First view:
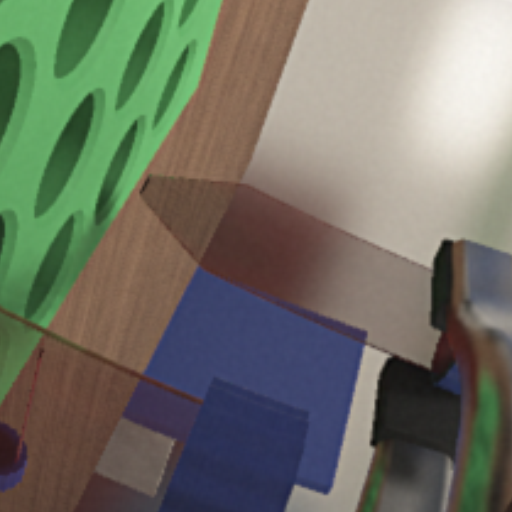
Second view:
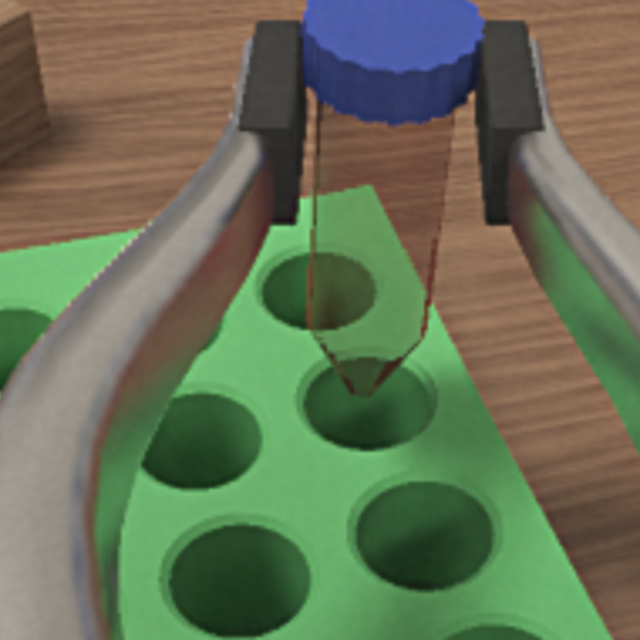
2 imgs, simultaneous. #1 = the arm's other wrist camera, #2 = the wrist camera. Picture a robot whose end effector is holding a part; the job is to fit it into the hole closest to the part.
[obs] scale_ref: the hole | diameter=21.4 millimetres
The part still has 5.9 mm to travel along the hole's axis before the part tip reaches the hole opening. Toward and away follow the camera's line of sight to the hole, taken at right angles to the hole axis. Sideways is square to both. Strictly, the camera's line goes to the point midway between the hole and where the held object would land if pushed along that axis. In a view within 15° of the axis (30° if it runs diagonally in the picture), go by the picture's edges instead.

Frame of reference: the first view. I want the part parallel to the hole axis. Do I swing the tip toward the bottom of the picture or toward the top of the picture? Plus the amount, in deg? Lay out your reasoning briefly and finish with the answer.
Tip at [144, 185]
50 mm back along its center line: [384, 300]
If it were straight, that would be at [391, 284]
The difference has a component of 18.3 px toward the bottom of the picture
At about 5.09 px/mm, that's 18.3 / 5.09 = 3.6 mm
Its back end leans asin(3.6 / 50) = 4° that way, so its tip points toward the top of the picture
Final answer: 4° down

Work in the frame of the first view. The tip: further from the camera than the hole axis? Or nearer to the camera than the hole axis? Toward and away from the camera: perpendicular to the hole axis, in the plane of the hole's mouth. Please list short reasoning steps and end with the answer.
The first view: tip at [144, 185], hole at [120, 170]
The second view: tip at [361, 386], hole at [366, 397]
Let g be the gap along the axis, d the offset away from the first view's camera, and s the offset downward in the first view
s ≈ 0.7 mm
In the first view it looks 5.3 mm out along the axis: 0.98 g + 0.18 d = 5.3
In the second view it looks 1.9 mm out along the axis: 0.65 g + 0.65 d - 0.39 s = 1.9
Solving: g = 5.9 mm, d = -2.5 mm
Final answer: Nearer
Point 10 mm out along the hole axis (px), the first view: [167, 191]
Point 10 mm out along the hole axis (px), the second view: [365, 358]
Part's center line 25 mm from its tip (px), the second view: [370, 282]
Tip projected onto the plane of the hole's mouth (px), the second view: [362, 409]
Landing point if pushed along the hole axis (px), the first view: [116, 172]
